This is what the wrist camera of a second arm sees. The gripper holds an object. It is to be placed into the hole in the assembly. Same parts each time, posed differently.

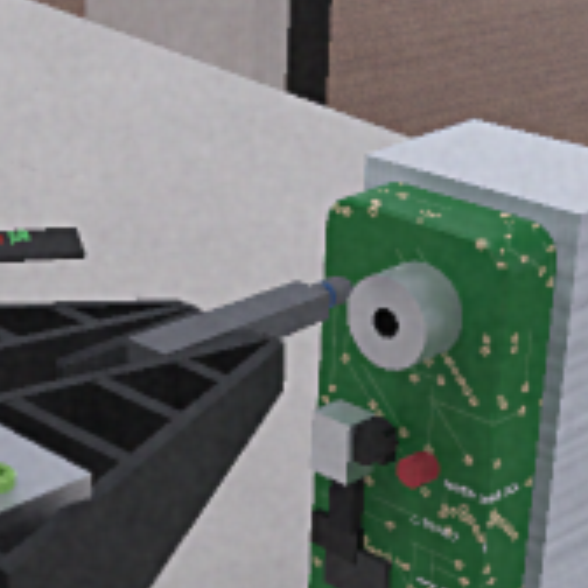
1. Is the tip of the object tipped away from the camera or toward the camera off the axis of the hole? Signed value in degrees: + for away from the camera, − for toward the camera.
0
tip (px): (346, 286)
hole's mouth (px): (385, 323)
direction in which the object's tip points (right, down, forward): [0.81, -0.27, 0.52]

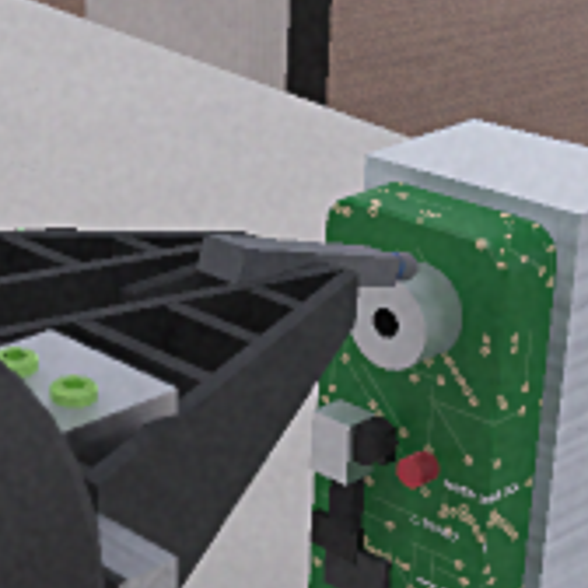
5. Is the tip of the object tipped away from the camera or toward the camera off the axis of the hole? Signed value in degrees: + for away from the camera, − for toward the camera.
+9
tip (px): (411, 267)
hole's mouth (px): (385, 323)
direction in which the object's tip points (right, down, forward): [0.79, 0.00, 0.61]

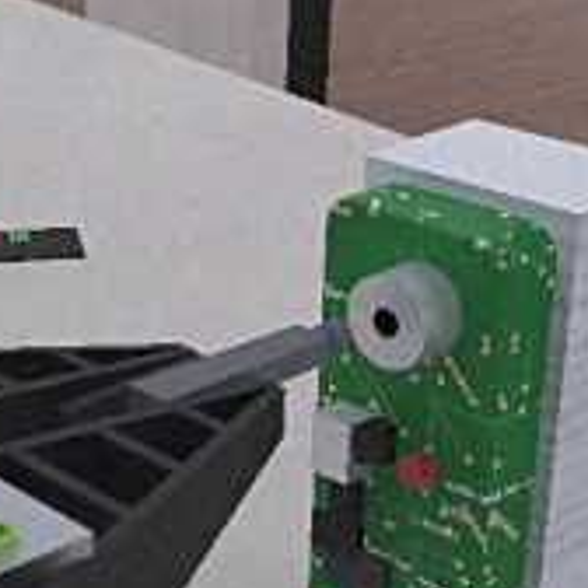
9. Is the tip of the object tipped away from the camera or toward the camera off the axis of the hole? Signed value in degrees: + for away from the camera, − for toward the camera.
0
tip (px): (346, 329)
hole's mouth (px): (385, 323)
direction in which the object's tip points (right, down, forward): [0.81, -0.27, 0.52]
